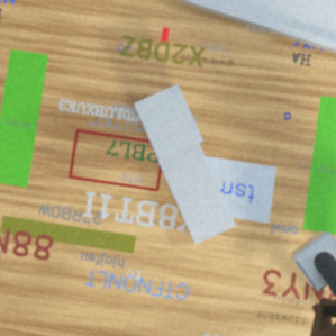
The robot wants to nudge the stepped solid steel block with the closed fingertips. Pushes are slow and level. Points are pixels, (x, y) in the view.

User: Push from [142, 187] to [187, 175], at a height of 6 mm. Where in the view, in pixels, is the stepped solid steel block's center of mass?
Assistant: [175, 143]

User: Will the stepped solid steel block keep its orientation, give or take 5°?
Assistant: No.
